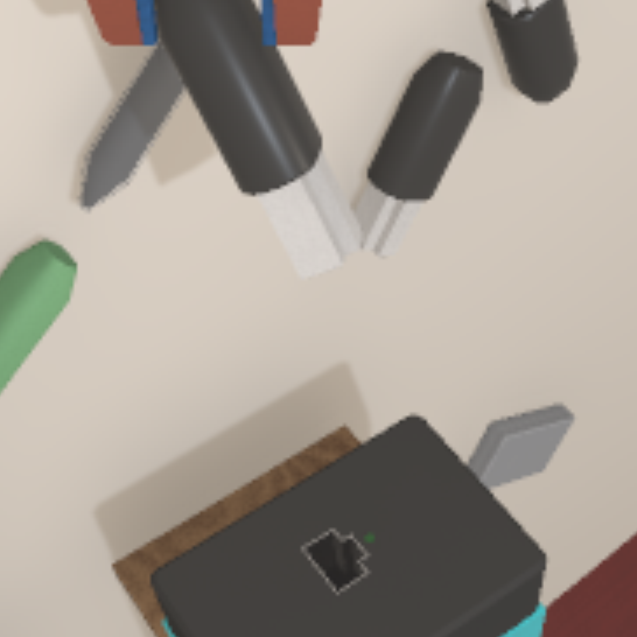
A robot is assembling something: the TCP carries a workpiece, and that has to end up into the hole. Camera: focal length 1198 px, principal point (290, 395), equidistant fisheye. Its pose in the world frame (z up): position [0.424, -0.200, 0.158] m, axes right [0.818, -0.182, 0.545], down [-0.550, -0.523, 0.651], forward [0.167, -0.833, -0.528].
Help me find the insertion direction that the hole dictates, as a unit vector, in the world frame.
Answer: [-0.11, -0.99, 0.00]
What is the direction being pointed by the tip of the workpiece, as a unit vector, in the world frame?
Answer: [0.00, -0.87, 0.49]
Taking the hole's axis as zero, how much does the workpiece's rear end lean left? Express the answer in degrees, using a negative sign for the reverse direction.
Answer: +19
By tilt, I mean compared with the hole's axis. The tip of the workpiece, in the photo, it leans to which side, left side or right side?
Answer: right
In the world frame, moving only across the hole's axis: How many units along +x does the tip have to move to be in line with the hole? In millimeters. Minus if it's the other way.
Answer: -5.5
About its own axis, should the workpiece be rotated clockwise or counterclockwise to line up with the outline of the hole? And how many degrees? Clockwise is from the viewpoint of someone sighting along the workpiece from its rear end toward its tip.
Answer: Counterclockwise, 36°
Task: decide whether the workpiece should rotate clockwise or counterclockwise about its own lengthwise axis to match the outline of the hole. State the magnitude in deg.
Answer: Counterclockwise, 36°
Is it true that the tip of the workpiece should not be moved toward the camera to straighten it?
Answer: Yes
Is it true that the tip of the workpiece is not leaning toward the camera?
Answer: No
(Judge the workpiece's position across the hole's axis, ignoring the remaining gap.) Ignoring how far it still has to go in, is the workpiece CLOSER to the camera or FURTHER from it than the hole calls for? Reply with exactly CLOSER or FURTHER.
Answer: FURTHER
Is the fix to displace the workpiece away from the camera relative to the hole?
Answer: No
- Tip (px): (327, 254)
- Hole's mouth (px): (335, 560)
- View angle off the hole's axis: 28°
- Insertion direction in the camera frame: [0.09, 0.58, 0.81]
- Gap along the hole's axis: 88.9 mm
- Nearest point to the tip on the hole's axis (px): (297, 273)
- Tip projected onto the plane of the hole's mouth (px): (356, 545)
